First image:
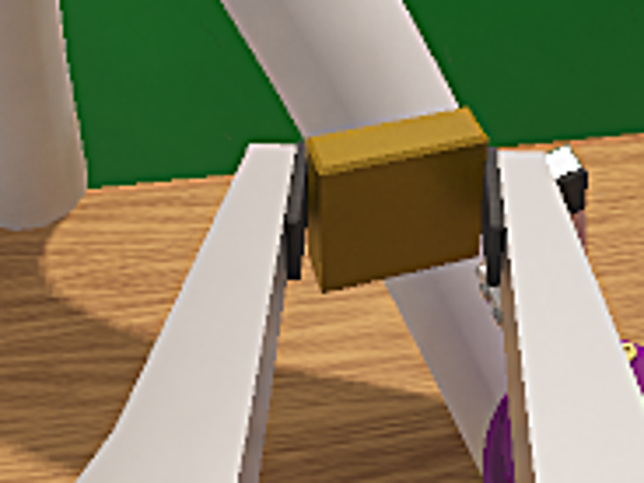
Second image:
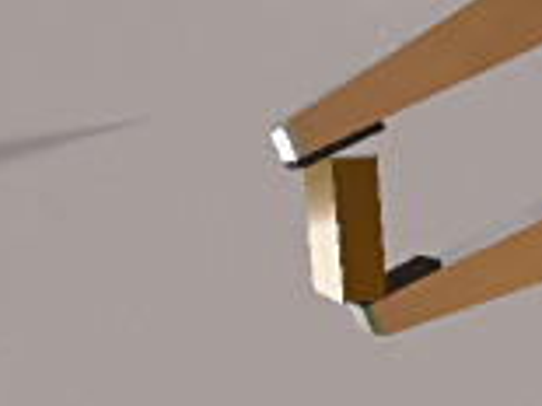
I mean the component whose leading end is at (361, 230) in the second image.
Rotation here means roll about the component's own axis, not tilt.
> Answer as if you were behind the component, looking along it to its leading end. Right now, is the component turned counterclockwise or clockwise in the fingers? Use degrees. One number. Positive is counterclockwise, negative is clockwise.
20
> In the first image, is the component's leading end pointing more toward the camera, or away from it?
away
